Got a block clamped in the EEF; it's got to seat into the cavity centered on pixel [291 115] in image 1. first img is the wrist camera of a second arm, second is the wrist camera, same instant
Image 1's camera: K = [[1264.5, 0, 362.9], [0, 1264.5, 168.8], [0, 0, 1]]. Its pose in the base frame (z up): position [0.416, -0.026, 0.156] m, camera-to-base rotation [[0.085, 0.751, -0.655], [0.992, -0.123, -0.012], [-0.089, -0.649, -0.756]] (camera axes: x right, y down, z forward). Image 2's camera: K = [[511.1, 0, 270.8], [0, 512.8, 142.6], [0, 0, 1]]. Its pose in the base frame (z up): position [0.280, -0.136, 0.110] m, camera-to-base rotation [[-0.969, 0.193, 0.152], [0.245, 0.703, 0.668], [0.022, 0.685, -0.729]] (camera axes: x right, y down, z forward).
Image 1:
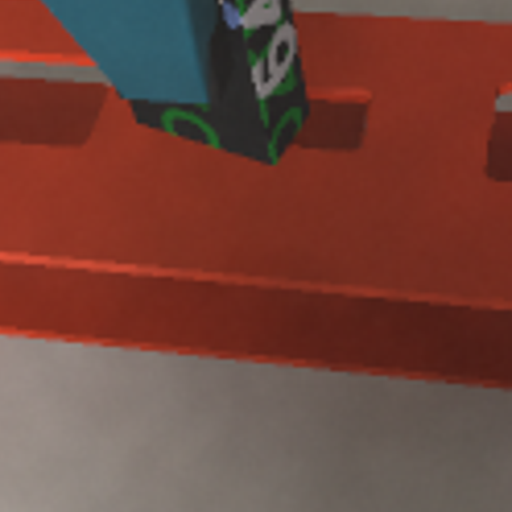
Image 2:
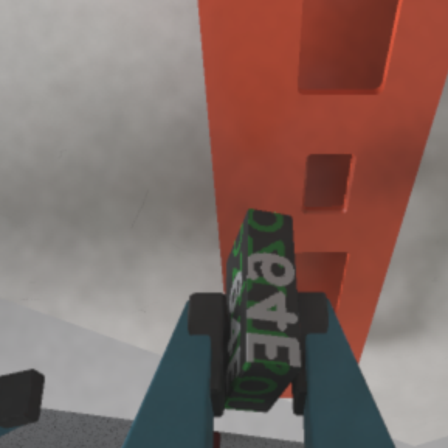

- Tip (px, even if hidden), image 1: (223, 119)
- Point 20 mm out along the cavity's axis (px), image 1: (271, 14)
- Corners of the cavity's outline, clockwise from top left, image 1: (229, 83), (370, 93), (357, 148), (211, 138)
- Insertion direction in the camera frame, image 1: [0.09, 0.65, 0.76]
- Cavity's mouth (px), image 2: (327, 185)
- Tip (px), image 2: (258, 238)
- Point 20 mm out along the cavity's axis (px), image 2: (336, 251)
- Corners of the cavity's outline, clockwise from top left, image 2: (308, 155), (354, 155), (344, 212), (303, 212)
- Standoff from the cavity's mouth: 0.0182 m
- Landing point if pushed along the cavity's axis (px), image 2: (257, 179)
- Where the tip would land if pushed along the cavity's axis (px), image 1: (245, 208)
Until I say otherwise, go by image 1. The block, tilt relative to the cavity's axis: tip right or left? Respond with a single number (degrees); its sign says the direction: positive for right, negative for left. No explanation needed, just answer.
0
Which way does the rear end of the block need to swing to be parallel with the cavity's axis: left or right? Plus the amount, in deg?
0°
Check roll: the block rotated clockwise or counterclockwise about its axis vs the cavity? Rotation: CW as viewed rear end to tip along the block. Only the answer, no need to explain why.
Clockwise
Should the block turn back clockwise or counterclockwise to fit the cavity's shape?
counterclockwise
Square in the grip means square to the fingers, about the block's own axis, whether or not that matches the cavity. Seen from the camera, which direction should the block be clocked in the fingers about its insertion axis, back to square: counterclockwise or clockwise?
counterclockwise
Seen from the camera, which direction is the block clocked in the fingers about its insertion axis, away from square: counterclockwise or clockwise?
clockwise
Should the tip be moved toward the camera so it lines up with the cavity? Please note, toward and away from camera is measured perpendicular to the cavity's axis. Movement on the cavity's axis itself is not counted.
No
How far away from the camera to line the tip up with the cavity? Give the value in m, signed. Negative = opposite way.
0.0155
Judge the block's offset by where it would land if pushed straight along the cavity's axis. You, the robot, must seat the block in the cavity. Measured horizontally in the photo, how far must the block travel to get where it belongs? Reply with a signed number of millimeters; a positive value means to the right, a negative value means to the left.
+9.2 mm
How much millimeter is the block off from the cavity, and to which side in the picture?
9.2 mm to the left
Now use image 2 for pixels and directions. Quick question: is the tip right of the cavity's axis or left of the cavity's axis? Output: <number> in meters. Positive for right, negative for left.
-0.0175
